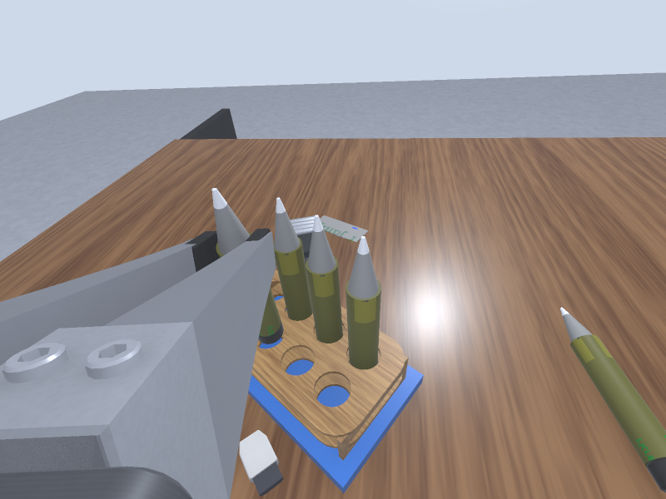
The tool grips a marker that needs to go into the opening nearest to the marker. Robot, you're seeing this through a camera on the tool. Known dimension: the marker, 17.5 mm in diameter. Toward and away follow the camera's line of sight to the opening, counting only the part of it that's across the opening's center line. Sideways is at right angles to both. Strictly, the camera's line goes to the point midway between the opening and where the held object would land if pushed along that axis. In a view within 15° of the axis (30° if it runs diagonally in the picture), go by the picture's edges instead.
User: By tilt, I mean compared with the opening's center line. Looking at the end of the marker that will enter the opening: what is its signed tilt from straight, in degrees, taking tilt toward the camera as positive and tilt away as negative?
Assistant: -9°
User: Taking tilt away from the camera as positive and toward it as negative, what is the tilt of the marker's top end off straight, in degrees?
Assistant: -9°
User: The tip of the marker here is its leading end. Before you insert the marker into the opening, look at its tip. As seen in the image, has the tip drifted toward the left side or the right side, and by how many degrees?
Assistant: The right side, 2 degrees
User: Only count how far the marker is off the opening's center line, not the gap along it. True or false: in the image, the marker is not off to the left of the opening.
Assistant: True
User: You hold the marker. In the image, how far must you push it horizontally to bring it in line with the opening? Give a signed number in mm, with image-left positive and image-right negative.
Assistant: +1.6 mm
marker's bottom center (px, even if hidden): (270, 332)
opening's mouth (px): (268, 334)
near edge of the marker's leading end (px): (273, 342)
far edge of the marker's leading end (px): (267, 322)
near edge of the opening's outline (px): (272, 347)
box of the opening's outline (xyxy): [252, 322, 284, 348]
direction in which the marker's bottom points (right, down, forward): [0.04, 0.66, 0.75]
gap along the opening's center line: 0.29 cm
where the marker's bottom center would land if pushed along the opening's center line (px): (271, 334)
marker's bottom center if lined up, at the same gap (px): (267, 332)
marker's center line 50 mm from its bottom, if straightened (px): (253, 276)
